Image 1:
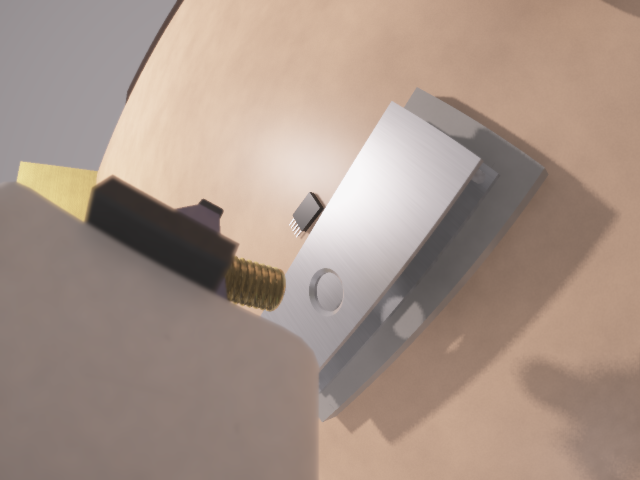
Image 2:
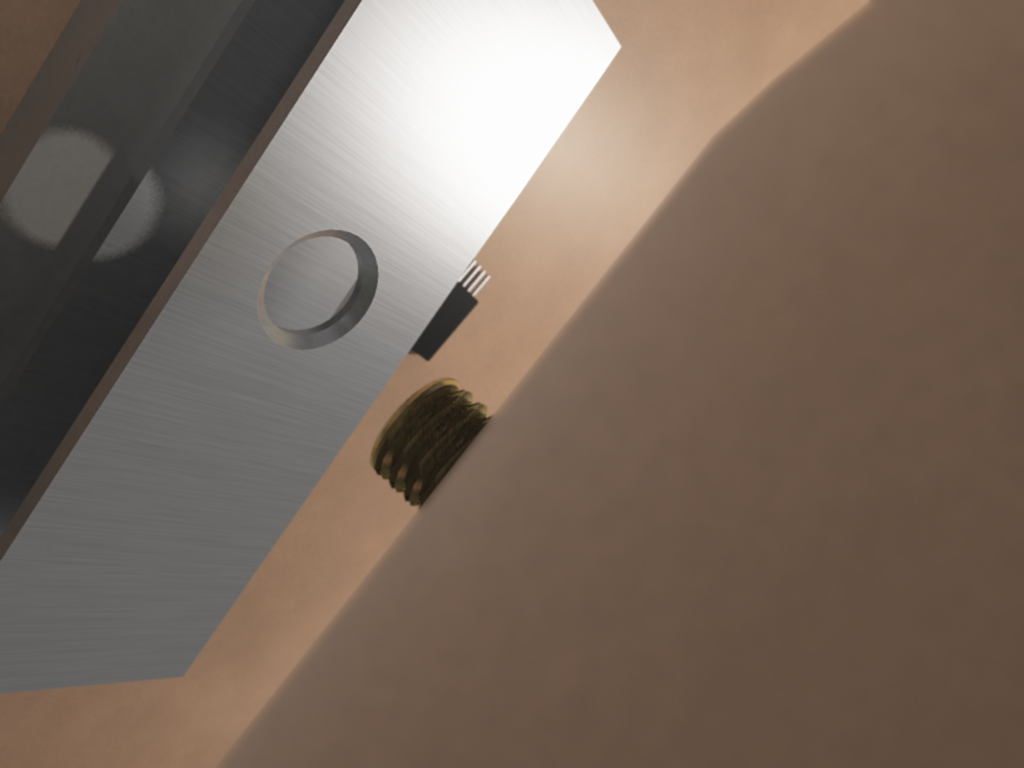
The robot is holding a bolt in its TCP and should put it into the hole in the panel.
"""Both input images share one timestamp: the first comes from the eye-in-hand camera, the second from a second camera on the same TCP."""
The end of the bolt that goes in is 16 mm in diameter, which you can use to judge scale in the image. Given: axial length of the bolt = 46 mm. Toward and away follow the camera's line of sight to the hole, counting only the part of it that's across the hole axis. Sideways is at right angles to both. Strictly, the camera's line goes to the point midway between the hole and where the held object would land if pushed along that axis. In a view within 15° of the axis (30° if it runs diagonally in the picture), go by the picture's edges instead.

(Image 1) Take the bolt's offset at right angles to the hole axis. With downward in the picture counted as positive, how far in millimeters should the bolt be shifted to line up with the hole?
+2.0 mm

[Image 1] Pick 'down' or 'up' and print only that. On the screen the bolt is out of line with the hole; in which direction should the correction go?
down

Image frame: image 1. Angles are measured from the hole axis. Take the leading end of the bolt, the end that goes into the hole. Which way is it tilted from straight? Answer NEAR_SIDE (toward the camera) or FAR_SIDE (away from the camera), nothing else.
NEAR_SIDE

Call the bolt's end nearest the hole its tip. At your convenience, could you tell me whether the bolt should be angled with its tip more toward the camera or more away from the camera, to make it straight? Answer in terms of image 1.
Away

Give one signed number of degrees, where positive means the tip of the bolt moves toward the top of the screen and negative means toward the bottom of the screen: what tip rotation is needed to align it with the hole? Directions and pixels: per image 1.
14

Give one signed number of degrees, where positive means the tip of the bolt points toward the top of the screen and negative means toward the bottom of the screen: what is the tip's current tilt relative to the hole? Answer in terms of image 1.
-14

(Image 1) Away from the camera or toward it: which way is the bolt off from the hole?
toward

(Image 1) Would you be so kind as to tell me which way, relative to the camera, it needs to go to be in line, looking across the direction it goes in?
Away from the camera

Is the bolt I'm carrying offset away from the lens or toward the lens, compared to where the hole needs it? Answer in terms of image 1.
It's offset toward the lens.
